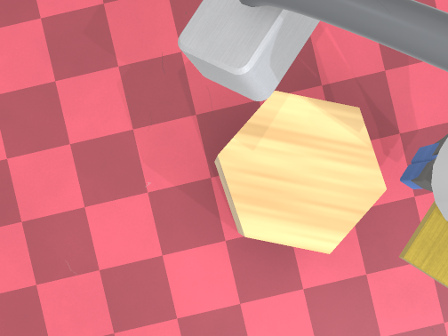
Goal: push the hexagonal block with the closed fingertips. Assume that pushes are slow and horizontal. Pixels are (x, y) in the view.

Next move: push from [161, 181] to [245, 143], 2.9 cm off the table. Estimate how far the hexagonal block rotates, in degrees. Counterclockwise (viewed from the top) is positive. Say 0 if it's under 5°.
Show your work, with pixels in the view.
In the view, it goes mostly right.
The center of mass is at [294, 174].
The push's line passes above the center of mass.
Pushing right, above the center of mass, turns it clockwise.
Answer: -20
